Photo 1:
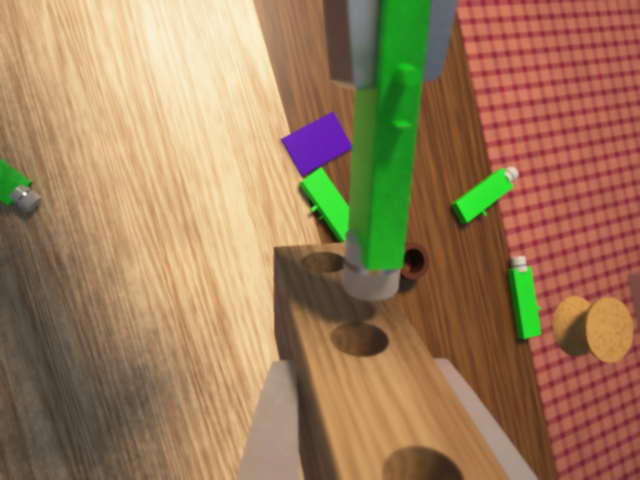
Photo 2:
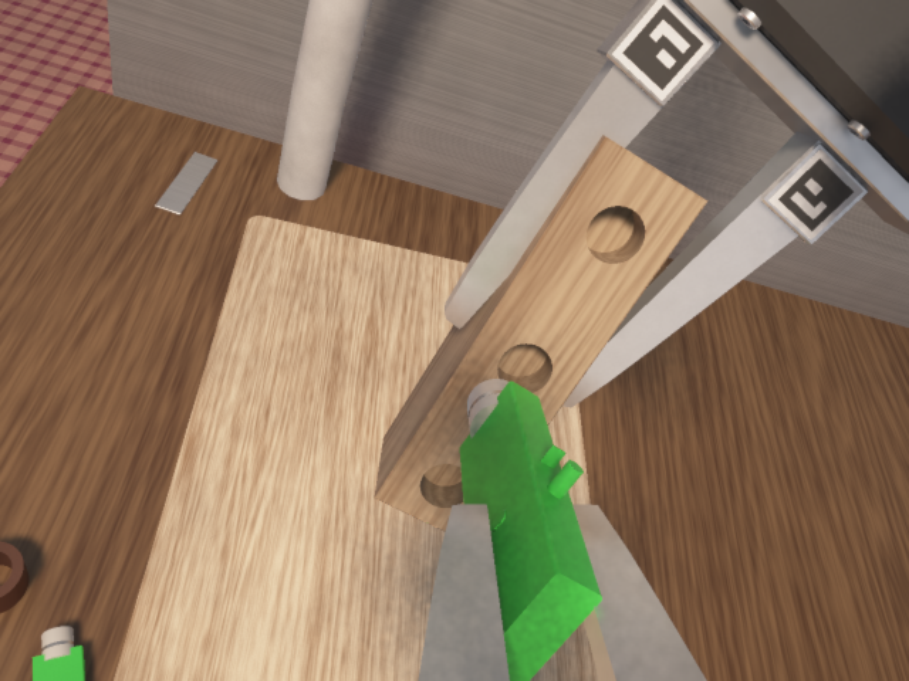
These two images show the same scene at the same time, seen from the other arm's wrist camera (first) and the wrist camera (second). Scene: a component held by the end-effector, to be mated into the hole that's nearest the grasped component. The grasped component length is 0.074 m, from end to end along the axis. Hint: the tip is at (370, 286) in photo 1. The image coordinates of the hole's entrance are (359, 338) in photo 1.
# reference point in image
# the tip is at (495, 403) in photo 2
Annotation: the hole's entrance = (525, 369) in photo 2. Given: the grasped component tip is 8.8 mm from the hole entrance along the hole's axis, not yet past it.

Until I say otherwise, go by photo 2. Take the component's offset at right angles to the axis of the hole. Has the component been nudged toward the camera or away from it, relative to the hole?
Away from it

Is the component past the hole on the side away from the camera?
Yes

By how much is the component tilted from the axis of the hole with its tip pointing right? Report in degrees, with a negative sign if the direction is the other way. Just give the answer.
-1

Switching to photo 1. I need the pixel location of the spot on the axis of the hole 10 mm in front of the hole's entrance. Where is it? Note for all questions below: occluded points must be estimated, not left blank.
(362, 302)

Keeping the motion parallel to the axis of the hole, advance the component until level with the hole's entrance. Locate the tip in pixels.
(367, 317)

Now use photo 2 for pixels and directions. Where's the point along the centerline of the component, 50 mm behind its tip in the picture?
(518, 531)

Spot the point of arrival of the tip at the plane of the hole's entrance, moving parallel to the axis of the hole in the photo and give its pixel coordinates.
(492, 387)

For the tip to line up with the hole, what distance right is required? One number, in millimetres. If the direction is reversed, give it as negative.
9

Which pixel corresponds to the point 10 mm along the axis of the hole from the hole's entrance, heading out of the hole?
(529, 386)

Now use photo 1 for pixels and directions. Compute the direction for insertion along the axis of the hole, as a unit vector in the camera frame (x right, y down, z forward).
[-0.03, 0.91, 0.42]

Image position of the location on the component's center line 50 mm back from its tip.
(386, 70)

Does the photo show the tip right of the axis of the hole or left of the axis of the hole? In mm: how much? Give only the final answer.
right, 1 mm

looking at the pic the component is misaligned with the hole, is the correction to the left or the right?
to the left
